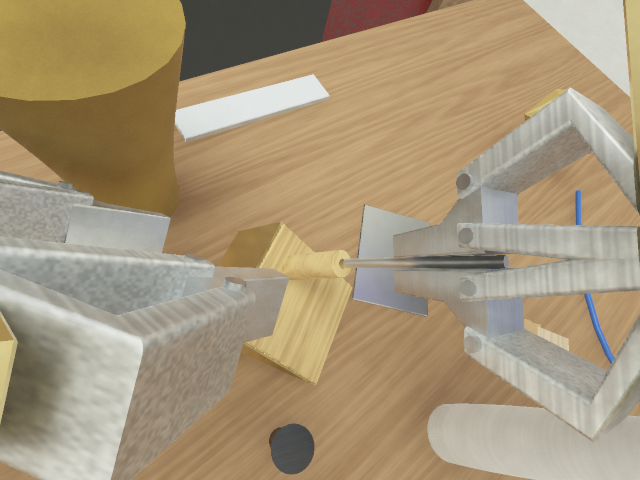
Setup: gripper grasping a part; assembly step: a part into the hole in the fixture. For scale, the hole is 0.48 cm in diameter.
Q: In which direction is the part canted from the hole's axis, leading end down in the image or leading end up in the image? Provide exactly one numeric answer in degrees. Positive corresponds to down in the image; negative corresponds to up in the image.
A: -3

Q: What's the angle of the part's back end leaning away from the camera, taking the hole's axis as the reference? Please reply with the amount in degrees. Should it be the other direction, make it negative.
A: -3

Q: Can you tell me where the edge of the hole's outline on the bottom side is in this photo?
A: (343, 269)

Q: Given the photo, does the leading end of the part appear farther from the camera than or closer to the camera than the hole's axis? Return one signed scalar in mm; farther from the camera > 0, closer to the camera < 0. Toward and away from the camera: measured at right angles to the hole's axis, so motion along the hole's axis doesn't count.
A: -4

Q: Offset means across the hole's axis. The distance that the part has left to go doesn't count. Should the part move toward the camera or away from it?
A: away

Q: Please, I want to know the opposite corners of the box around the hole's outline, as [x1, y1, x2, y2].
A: [339, 258, 346, 269]

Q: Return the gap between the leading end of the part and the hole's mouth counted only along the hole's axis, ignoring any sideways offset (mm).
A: 6

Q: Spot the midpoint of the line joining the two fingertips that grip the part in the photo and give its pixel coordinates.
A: (412, 263)

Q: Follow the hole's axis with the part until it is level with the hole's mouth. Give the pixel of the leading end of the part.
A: (336, 264)

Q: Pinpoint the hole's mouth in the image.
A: (342, 263)

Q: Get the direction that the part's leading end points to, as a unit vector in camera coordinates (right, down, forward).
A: [-0.68, 0.05, 0.73]

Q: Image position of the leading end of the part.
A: (346, 263)

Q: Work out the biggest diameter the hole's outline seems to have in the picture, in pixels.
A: 10

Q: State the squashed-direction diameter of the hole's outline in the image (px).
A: 7
